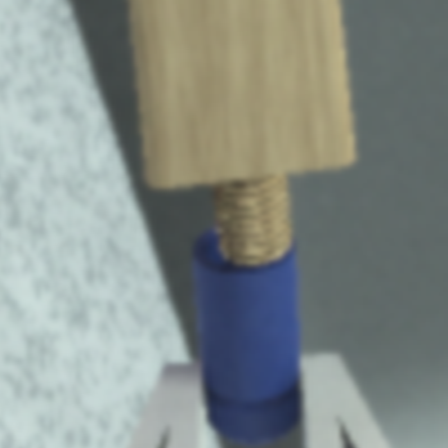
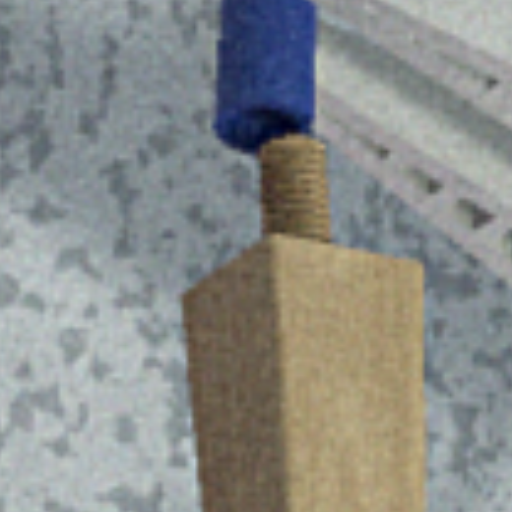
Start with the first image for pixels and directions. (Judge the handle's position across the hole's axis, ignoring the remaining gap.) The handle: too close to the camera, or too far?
Too close
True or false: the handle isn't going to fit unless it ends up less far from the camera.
False
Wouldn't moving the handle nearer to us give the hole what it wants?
No
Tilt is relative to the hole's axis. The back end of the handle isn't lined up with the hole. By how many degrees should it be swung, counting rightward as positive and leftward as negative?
+2°
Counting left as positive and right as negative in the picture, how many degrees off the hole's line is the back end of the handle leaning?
2°
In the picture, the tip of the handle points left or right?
right
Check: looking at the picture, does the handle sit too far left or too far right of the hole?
Too far right
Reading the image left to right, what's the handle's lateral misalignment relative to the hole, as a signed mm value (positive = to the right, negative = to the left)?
+1.3 mm
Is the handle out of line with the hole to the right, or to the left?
right
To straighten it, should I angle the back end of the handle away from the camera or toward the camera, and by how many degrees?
Away from the camera, 8 degrees
